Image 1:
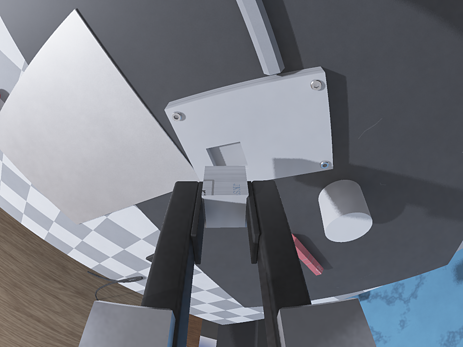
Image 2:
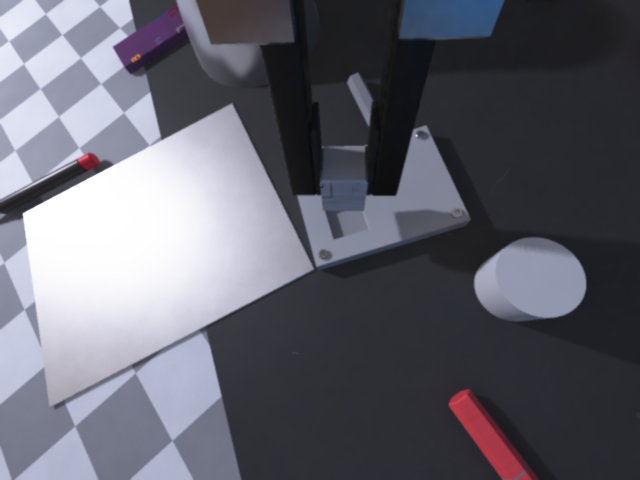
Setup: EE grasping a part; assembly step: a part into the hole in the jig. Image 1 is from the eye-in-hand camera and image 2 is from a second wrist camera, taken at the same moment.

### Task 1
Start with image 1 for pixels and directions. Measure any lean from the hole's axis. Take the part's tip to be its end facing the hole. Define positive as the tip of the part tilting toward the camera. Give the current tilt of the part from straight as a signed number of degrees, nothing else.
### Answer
-8
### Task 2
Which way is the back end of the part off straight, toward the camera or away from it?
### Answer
Toward the camera, by 8°.
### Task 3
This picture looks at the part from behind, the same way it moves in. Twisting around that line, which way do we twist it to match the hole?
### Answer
Counterclockwise.
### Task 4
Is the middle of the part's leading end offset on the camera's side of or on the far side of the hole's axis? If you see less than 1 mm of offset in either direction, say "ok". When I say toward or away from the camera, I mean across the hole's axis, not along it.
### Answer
camera's side
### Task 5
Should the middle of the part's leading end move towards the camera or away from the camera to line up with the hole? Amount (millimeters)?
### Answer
4 mm away
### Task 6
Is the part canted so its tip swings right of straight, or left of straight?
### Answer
Left
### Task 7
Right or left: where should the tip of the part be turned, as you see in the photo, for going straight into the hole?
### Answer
right
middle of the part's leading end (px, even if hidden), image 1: [225, 180]
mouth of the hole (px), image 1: [227, 158]
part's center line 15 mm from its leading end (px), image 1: [225, 199]
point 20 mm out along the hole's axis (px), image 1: [224, 182]
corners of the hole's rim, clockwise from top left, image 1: [205, 148], [240, 141], [249, 168], [217, 174]
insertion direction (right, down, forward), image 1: [0.08, -0.67, 0.74]
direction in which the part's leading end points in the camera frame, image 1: [-0.02, -0.57, 0.82]
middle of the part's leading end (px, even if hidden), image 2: [343, 194]
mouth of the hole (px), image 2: [346, 217]
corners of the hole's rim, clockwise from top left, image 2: [323, 207], [358, 196], [369, 228], [333, 239]
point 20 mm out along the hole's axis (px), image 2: [342, 203]
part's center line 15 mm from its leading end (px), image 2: [343, 176]
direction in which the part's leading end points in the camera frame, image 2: [0.06, 0.42, 0.91]
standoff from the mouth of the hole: 23 mm
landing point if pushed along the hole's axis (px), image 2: [347, 211]
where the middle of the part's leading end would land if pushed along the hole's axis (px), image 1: [229, 154]
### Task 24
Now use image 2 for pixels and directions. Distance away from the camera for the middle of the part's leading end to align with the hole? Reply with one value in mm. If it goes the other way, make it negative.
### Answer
-3
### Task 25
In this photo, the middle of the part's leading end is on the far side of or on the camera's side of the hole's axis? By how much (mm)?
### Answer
3 mm to the far side
